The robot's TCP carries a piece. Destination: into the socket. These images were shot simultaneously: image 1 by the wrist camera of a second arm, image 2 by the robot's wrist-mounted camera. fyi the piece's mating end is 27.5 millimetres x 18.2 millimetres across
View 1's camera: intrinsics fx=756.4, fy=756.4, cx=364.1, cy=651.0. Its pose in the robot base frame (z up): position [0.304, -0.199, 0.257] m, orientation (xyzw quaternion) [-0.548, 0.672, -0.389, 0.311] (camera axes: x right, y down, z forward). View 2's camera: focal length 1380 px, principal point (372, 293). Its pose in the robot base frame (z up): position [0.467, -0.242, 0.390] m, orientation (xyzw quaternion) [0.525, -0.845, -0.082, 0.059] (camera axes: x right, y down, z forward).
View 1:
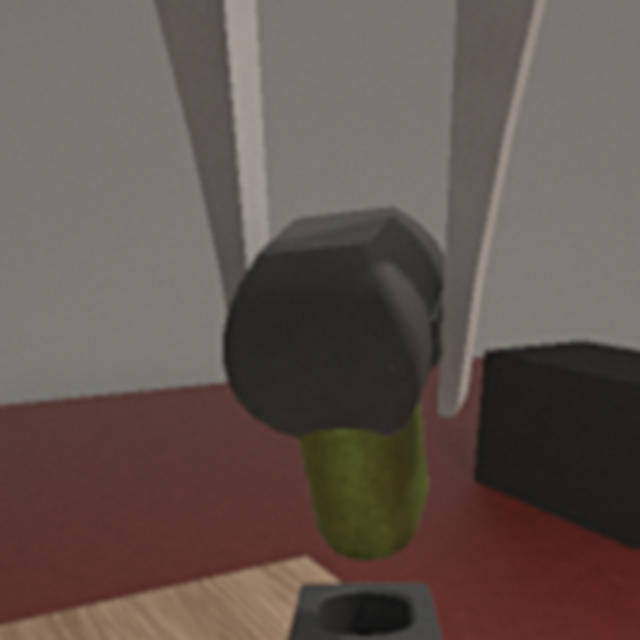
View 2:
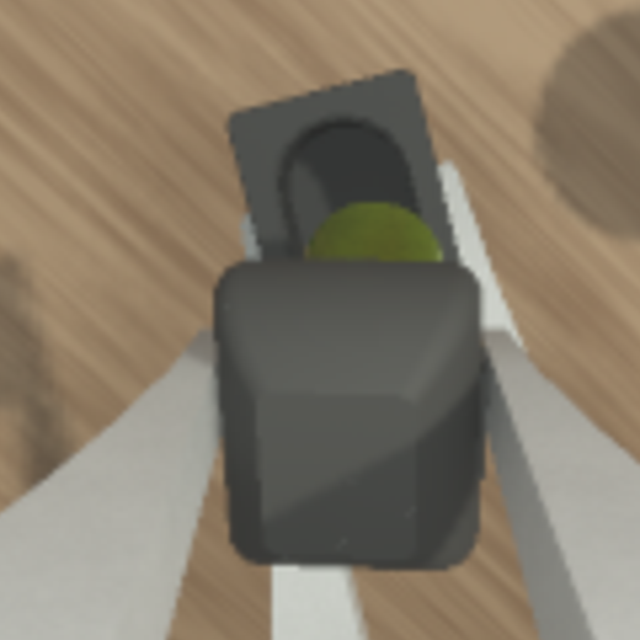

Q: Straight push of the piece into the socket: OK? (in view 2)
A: No. Swing the piece's tail end 3.7 deg right and 19.9 deg toward the top of the picture, pivoting on its tip. Turn it 14.3 deg counterclockwise, as seen from its tail end. Shift the piece 5 mm left and 9 mm toward the top of the picture. Then slide it straight in.
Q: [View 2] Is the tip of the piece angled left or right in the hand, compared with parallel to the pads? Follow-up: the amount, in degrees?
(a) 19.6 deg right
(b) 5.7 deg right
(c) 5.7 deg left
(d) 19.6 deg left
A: b
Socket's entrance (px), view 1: (364, 609)
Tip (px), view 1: (376, 524)
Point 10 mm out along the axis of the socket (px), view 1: (364, 562)
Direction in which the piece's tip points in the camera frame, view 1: [0.15, 0.75, 0.65]
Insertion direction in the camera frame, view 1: [0.00, 0.92, 0.38]
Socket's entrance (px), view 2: (349, 215)
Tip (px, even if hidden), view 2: (377, 286)
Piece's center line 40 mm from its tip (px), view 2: (346, 435)
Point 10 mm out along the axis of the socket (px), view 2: (346, 217)
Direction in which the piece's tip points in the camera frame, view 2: [0.09, -0.41, 0.91]
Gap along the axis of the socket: 20 mm
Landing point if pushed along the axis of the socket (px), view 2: (380, 277)
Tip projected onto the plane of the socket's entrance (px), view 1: (376, 627)
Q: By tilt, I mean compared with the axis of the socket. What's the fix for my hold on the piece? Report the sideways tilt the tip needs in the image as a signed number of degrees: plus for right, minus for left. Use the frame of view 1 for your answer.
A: -8.3°
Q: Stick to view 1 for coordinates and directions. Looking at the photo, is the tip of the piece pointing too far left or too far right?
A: It's pointing too far right.
